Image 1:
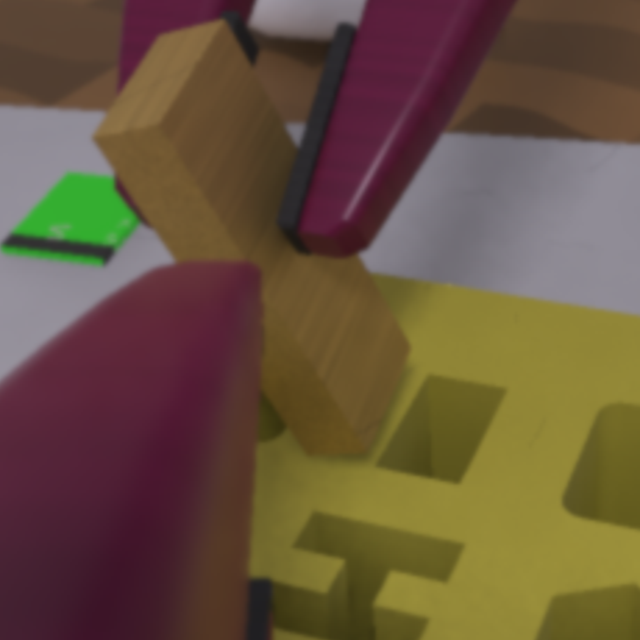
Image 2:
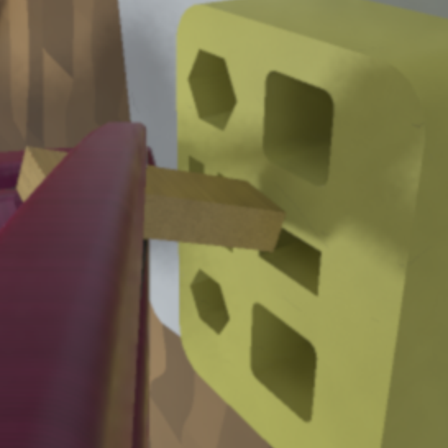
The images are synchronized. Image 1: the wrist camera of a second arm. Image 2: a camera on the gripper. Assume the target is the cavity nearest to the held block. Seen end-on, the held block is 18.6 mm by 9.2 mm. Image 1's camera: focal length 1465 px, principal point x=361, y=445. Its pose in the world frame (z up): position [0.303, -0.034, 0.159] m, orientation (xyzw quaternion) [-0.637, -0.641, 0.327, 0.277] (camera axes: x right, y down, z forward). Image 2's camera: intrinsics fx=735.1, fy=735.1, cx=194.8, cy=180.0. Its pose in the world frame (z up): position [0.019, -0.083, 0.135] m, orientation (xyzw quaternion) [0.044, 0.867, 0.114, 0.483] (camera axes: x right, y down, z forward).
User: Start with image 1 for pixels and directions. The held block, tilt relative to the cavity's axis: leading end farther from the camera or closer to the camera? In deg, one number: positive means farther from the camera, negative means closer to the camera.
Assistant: 4

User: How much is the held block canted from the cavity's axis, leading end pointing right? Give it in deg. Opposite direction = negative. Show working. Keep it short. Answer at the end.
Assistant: Leading end at x=360, y=401
50 mm back along its center line: x=169, y=93
If it were straight, that would be at x=332, y=41
The difference has a component of 166.1 px left
At about 9.08 px/mm, that's 166.1 / 9.08 = 18.3 mm
Its back end leans asin(18.3 / 50) = 21° that way, so its leading end points right
=> 21

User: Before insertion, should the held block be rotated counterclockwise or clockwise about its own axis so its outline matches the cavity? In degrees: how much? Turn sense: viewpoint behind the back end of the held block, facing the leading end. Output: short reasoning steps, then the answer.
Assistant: Across its leading end, its midline runs from x=331, y=403 to x=391, y=399
Matched to the cavity, that would run from x=331, y=403 to x=391, y=399
So it's rolled about 0°
=> 0 deg

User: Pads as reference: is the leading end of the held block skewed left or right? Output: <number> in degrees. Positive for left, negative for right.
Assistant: -18
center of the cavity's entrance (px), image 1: x=443, y=426
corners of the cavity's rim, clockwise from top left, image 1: x=428, y=373, x=508, y=388, x=459, y=484, x=374, y=467
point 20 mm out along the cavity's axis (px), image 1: x=438, y=301
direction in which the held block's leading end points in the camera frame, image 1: [0.42, 0.66, 0.62]
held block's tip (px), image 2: x=259, y=214
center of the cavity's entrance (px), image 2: x=287, y=254
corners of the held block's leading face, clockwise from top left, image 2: x=247, y=180, x=287, y=212, x=273, y=251, x=235, y=216
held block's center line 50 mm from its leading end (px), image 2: x=42, y=186
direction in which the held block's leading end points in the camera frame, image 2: [0.88, 0.13, 0.46]
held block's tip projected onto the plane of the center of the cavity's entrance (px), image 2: x=277, y=208
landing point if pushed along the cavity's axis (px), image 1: x=363, y=432

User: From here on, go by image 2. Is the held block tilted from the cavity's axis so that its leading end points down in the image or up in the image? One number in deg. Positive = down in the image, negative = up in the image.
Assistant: 22

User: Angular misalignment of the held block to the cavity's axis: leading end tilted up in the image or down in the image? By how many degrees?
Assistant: down, 22 deg
